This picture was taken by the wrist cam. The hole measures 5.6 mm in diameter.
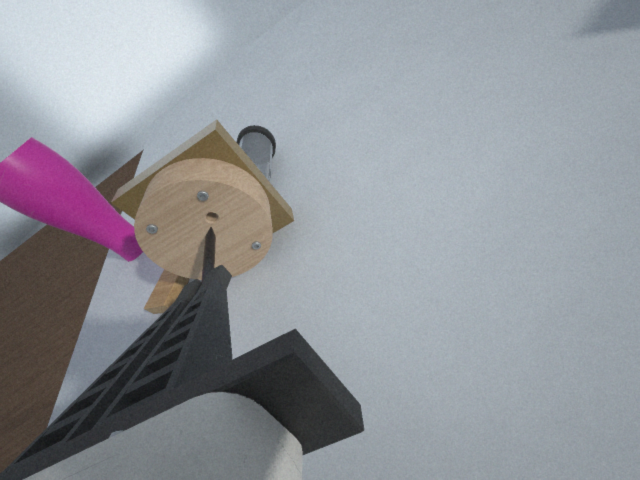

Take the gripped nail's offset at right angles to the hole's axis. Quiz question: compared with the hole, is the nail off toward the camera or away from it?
Away from it
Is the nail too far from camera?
Yes
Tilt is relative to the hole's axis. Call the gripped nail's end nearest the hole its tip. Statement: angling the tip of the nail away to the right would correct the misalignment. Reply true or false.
true
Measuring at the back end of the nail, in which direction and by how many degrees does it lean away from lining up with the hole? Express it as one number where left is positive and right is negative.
-2°
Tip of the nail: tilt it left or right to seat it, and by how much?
Right by 2°
